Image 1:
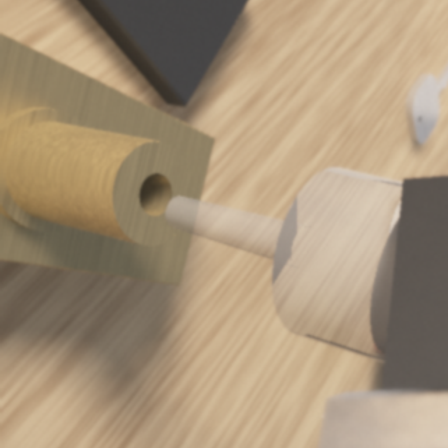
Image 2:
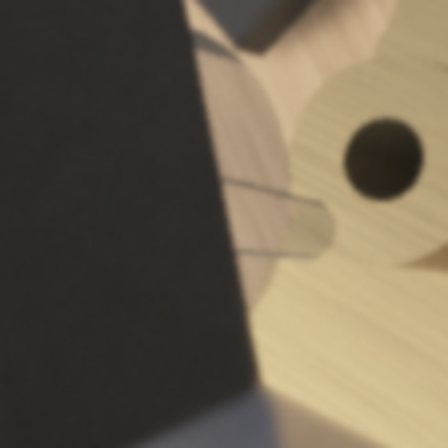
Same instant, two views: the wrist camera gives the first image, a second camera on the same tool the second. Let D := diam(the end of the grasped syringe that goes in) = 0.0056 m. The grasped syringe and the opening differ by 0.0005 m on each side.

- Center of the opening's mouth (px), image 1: [156, 194]
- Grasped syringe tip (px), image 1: [177, 212]
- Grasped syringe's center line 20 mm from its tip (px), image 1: [298, 246]
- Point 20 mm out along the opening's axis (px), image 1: [264, 218]
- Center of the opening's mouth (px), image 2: [383, 159]
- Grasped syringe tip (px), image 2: [306, 229]
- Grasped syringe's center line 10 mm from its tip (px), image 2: [235, 217]
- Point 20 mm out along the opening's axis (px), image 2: [239, 129]
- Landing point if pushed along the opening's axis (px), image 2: [373, 238]
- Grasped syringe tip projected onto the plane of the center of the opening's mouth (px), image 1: [123, 200]

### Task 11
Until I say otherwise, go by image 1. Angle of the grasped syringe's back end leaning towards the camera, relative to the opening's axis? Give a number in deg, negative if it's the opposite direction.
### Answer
-1

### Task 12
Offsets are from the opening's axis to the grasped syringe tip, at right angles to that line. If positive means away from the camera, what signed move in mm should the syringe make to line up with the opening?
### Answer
+5.8 mm

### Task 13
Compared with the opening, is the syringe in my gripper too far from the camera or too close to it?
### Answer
It's too close to the camera.

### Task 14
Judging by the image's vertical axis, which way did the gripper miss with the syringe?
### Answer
Down

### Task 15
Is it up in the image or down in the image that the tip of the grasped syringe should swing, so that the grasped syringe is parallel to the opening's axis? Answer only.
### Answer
Down

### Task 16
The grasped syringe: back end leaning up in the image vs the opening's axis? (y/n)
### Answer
No

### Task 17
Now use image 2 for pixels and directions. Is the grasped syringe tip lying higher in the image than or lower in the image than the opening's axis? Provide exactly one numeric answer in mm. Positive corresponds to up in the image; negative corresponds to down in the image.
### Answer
-6.0

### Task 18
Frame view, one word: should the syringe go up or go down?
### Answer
up
